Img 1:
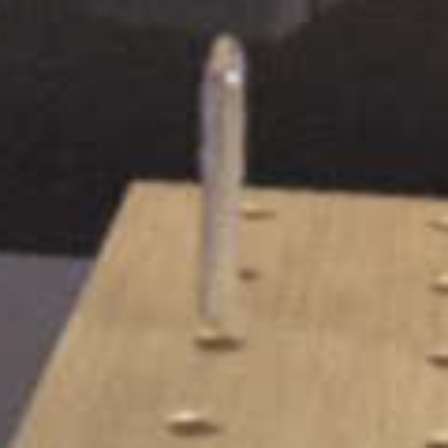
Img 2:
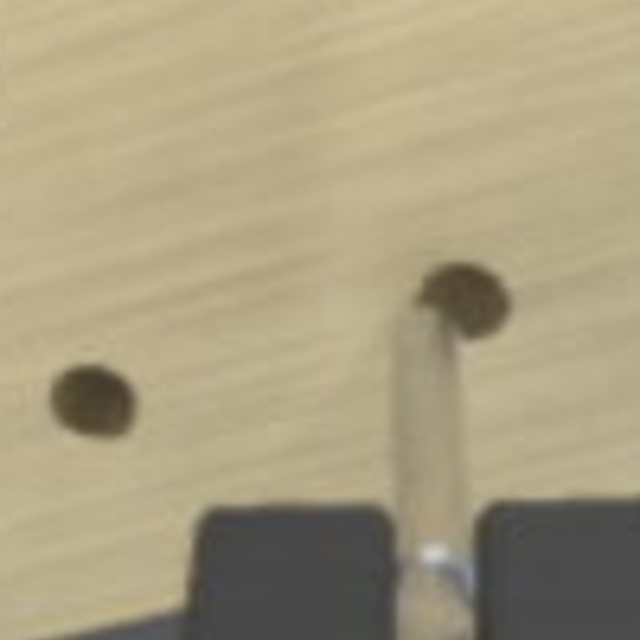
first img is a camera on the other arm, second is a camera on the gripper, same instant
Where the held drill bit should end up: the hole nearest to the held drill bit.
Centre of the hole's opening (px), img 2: (461, 305)
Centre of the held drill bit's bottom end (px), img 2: (425, 334)
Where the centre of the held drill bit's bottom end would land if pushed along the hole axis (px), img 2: (425, 319)
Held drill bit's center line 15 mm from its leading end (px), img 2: (430, 486)
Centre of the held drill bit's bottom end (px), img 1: (217, 316)
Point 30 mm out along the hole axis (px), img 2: (451, 637)
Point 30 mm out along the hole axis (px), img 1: (233, 18)
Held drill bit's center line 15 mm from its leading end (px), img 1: (222, 160)
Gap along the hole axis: 1.8 mm
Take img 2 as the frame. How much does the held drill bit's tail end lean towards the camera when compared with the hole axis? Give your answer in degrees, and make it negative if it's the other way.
0
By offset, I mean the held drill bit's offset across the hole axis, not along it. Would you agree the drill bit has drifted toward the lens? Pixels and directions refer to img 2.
No
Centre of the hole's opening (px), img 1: (216, 342)
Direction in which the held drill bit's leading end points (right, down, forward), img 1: [0.02, 0.92, 0.39]
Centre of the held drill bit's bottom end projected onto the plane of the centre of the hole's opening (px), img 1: (216, 334)
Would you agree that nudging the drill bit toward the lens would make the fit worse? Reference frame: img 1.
No
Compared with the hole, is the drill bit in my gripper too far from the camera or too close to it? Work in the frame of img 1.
It's too far from the camera.
